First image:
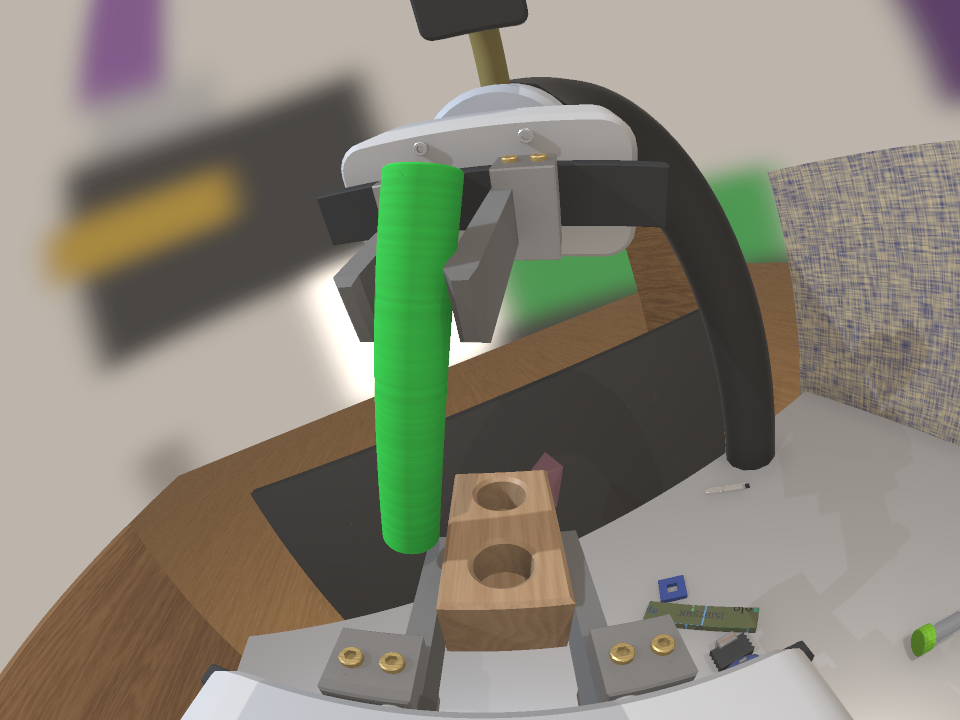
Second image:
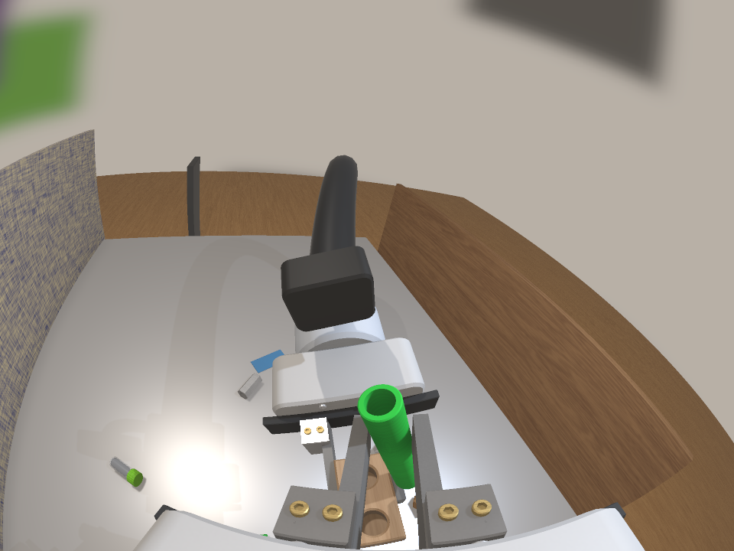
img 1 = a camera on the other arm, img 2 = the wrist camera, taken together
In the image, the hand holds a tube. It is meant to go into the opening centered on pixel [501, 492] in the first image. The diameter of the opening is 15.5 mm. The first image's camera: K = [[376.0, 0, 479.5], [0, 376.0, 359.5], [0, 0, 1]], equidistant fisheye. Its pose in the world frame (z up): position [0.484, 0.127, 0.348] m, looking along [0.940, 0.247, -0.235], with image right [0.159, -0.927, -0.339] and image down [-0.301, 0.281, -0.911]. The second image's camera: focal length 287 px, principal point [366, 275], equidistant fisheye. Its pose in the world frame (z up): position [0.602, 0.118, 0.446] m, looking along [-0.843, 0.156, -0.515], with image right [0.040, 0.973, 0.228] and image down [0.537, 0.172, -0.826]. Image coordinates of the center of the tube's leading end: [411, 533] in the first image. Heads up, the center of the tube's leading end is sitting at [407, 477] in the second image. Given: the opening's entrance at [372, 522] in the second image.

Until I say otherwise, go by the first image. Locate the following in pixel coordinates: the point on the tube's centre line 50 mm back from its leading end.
[411, 352]

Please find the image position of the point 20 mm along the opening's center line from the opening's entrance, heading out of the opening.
[498, 437]

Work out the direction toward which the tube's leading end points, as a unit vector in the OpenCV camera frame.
[-0.09, 0.94, 0.33]

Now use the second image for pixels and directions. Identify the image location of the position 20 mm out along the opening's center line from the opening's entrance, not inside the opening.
[370, 517]

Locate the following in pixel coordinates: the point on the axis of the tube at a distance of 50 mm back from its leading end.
[395, 444]

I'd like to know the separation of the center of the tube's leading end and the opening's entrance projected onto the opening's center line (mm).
3.7 mm

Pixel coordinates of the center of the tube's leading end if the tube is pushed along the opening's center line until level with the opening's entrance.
[407, 479]

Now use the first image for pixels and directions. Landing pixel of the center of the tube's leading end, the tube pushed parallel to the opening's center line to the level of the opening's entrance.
[413, 542]

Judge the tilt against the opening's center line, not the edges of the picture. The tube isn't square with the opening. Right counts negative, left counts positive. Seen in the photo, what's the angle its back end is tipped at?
-8°

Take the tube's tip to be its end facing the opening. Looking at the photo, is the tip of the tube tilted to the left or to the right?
To the left.

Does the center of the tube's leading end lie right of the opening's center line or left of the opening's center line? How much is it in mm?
left, 26.9 mm

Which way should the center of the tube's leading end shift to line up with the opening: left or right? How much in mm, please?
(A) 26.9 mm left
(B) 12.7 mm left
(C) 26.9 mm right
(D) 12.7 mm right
C

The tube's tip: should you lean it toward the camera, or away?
toward

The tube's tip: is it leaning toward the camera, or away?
away

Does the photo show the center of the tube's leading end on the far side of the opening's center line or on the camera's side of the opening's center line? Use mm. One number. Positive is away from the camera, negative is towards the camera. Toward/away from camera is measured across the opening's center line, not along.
-18.5
